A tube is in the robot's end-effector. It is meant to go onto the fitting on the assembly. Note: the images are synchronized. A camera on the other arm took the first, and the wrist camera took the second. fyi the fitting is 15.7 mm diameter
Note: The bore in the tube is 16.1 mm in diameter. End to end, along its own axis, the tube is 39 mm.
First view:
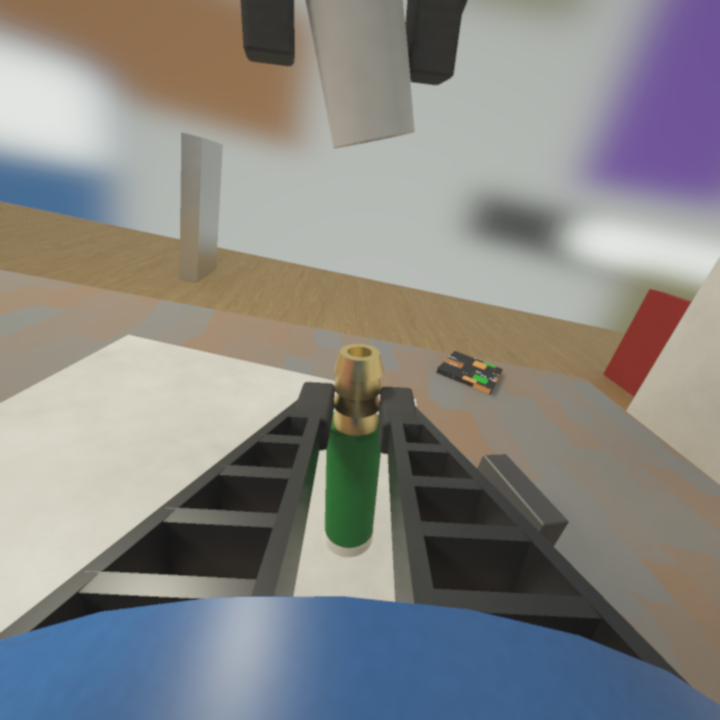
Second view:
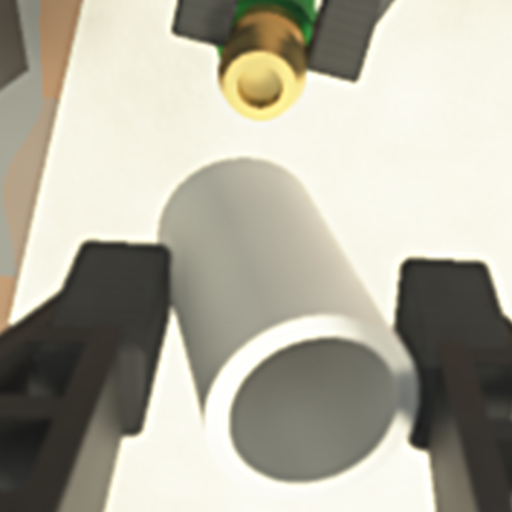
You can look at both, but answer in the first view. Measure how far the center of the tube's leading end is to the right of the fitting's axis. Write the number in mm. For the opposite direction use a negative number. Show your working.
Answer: Leading end at [373, 140], fitting at [360, 351]
Gap along the axis ≈ 55.7 mm
Pushed straight on, it lands at [360, 351]
Its miss has a component of 0.2 px to the right
Scale that way ≈ 3.27 px/mm
Offset = 0.2 / 3.27 = 0.1 mm
=> 0.1

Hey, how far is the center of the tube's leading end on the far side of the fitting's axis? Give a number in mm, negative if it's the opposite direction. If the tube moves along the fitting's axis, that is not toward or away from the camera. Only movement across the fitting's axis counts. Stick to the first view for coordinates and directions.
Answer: 0.1

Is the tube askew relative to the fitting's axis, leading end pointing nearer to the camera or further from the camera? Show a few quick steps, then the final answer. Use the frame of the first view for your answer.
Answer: If it were straight, the tube would be seen about 94° from end-on
It's seen about 91° from end-on
Its tail end leans 94 - 91 = 3° nearer to the camera, so its leading end points further from the camera
=> Further
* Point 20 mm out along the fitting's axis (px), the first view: [364, 287]
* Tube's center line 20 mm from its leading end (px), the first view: [358, 33]
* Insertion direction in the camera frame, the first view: [-0.07, 0.89, 0.45]
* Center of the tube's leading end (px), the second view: [238, 231]
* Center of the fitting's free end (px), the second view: [260, 87]
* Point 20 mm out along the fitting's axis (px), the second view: [253, 128]
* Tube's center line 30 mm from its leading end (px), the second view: [293, 362]
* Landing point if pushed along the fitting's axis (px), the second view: [259, 87]
